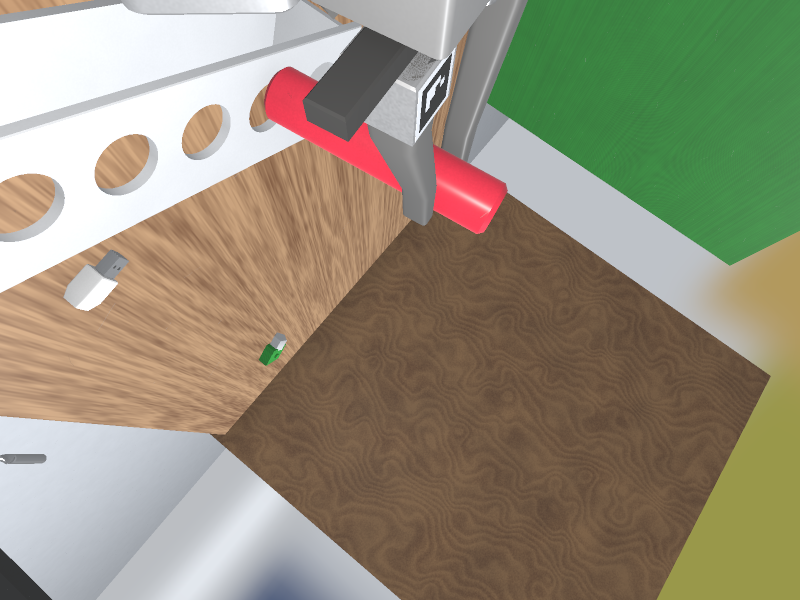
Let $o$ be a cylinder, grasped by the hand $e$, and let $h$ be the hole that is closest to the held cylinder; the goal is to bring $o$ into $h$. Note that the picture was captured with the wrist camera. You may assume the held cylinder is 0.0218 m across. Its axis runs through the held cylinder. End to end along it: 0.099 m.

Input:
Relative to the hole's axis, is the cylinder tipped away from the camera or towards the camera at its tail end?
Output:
Away
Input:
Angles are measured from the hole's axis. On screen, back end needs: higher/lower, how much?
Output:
Lower, 6.7°
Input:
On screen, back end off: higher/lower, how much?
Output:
Higher, 6.7°
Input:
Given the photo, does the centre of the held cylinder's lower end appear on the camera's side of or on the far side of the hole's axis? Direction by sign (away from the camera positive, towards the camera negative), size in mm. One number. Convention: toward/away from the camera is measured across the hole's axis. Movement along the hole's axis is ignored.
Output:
-3
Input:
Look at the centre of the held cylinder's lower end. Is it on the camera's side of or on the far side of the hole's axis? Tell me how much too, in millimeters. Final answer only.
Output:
Camera's side, 3 mm
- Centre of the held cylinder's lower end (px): (277, 91)
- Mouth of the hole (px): (269, 107)
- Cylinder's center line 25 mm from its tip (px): (331, 121)
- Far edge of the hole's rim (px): (282, 115)
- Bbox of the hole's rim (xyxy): [249, 81, 288, 132]
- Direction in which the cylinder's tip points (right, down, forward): [-0.87, -0.50, 0.07]
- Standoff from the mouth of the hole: 1 mm
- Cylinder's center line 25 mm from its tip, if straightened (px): (325, 126)
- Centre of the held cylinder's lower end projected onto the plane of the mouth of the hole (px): (274, 89)
